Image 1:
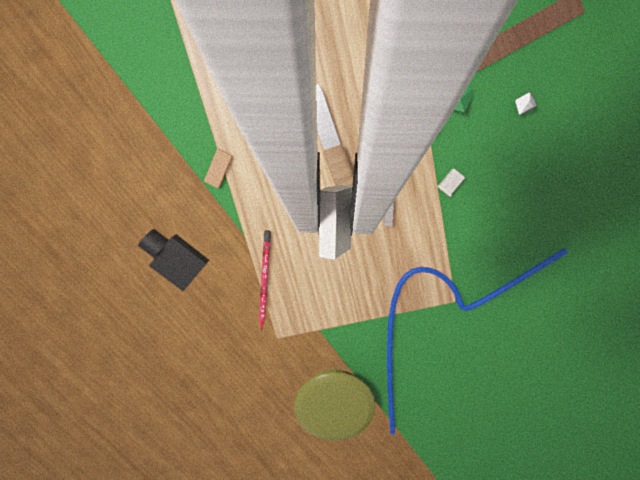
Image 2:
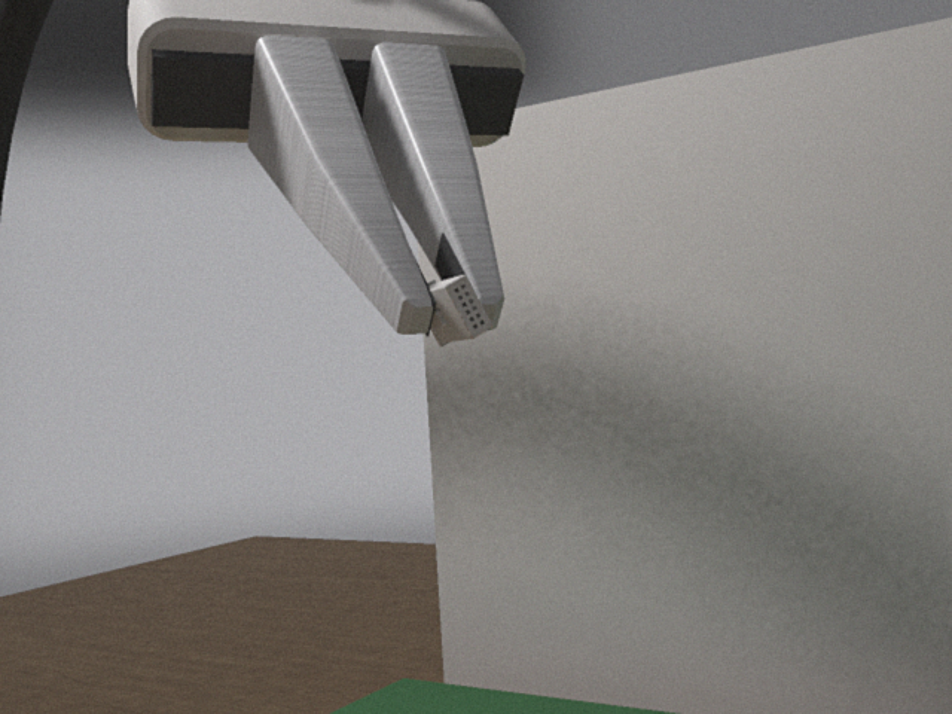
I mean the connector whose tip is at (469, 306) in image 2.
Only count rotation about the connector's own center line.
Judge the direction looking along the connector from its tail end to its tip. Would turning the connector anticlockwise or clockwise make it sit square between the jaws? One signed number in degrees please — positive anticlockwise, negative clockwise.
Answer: +26

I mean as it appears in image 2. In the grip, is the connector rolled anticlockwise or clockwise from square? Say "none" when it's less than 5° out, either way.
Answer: Anticlockwise
